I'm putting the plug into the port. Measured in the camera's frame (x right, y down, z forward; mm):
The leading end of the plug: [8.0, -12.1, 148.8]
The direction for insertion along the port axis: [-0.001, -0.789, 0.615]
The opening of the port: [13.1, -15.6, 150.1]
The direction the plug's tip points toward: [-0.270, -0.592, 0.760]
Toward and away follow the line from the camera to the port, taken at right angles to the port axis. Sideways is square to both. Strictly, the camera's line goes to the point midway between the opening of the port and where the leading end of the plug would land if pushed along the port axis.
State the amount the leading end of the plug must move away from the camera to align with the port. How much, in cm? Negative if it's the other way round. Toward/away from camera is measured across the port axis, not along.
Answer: -0.06

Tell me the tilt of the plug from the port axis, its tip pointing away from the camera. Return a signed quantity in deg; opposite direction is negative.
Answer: +12.6

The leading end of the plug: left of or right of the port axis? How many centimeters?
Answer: left, 0.51 cm

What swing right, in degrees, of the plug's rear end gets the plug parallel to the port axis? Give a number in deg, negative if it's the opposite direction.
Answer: -16.9
